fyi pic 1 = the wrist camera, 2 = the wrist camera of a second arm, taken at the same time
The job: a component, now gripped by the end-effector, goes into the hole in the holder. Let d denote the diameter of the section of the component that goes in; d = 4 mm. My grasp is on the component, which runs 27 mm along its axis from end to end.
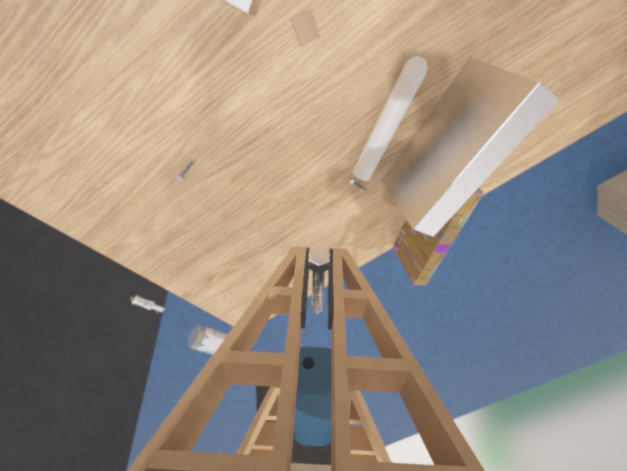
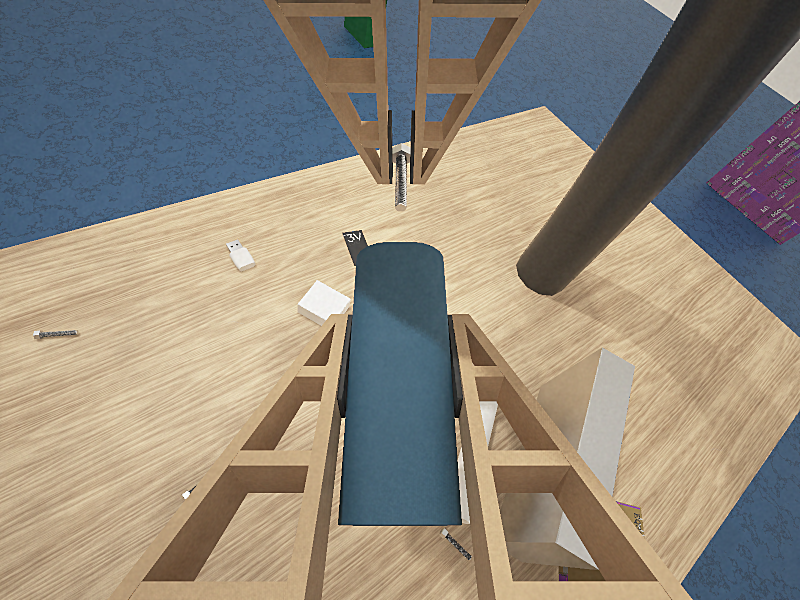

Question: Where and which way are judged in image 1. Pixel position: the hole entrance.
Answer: [308, 362]

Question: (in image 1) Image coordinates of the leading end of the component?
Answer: [317, 308]

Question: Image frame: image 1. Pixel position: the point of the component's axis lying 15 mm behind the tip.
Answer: [318, 281]

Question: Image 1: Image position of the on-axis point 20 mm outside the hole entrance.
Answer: [308, 335]

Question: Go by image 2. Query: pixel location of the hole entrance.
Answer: [390, 264]

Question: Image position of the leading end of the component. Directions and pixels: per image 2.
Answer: [400, 207]

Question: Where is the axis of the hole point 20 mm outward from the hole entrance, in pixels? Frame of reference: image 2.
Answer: [390, 211]

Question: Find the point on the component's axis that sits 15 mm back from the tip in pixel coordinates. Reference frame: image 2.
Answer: [401, 174]

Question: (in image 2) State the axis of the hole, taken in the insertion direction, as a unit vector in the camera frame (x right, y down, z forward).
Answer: [0.00, 0.86, -0.51]

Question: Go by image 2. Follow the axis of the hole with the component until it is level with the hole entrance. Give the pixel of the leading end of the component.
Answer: [400, 277]

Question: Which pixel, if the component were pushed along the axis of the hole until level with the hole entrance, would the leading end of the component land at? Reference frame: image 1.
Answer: [316, 348]

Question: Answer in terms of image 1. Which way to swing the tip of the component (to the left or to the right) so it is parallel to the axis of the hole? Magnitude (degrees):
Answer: 1 degree right

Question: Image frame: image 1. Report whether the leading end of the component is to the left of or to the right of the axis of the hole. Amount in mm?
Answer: 3.2 mm right

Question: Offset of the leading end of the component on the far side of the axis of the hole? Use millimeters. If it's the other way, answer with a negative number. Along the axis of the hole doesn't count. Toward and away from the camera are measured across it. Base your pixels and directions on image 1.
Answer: 6.2

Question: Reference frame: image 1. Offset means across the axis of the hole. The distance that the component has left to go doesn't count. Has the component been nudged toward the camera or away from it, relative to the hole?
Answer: Away from it
